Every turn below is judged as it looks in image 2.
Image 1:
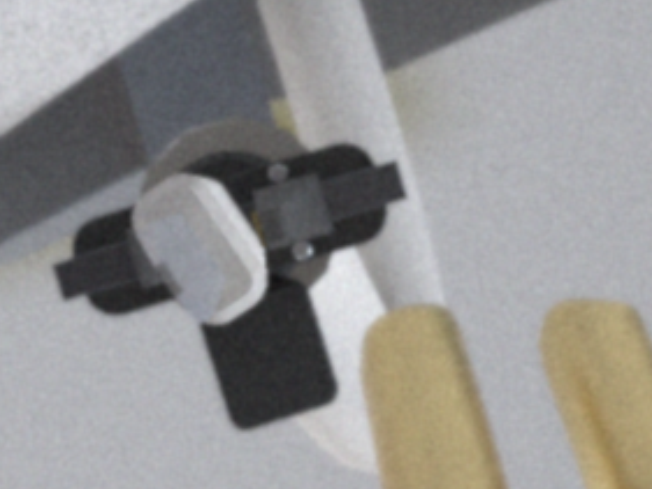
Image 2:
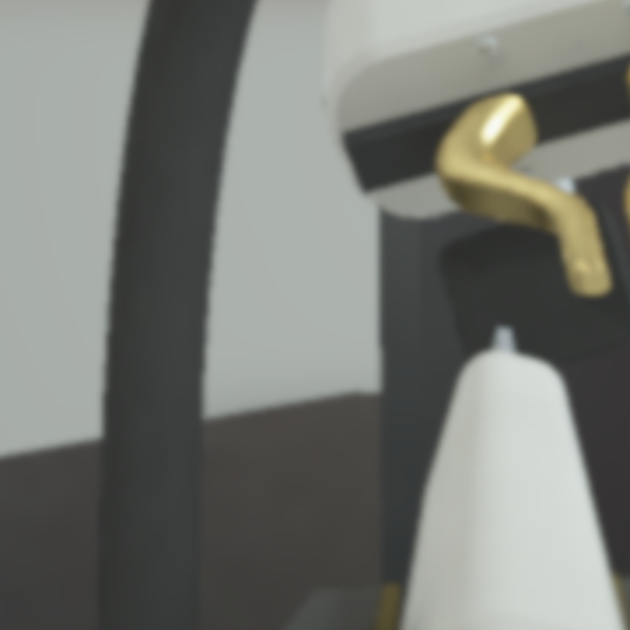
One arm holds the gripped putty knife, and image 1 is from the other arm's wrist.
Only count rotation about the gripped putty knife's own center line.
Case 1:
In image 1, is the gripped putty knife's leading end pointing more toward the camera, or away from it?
toward
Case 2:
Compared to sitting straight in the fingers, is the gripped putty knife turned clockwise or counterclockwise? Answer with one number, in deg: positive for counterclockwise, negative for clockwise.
-17.7
